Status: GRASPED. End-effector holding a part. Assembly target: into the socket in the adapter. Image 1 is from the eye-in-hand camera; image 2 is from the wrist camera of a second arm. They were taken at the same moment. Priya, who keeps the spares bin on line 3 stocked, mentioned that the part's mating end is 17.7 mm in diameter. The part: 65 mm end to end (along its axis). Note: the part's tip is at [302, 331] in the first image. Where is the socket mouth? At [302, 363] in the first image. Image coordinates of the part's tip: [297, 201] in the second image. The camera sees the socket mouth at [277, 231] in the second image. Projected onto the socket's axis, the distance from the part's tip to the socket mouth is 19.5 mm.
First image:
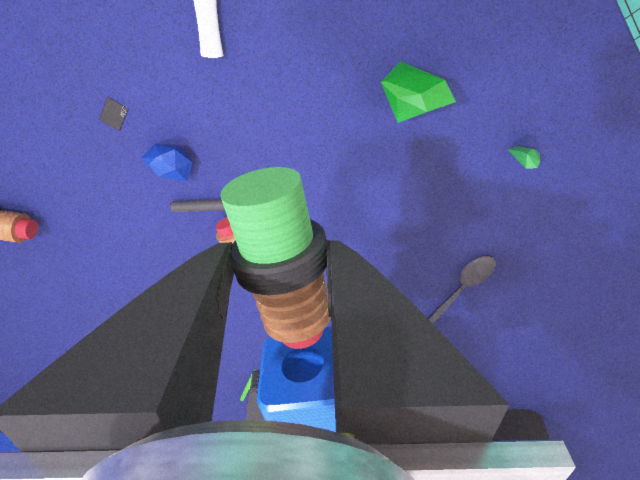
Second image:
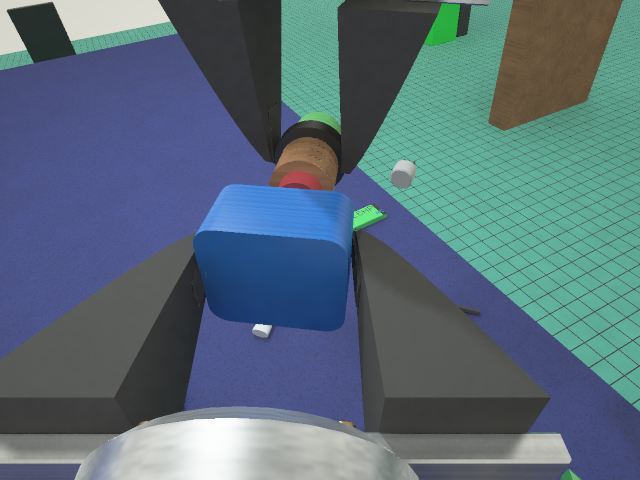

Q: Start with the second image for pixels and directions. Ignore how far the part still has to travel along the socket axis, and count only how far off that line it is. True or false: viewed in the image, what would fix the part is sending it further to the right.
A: False

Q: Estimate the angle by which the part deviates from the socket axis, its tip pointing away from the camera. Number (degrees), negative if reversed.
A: -2
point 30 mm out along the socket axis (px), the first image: [287, 314]
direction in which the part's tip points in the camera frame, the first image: [0.17, 0.82, 0.55]
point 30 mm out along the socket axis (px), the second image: [293, 186]
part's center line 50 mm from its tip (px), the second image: [314, 147]
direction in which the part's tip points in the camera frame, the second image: [-0.13, 0.60, -0.79]
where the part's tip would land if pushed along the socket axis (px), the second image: [287, 232]
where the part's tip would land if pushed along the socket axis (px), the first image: [310, 362]
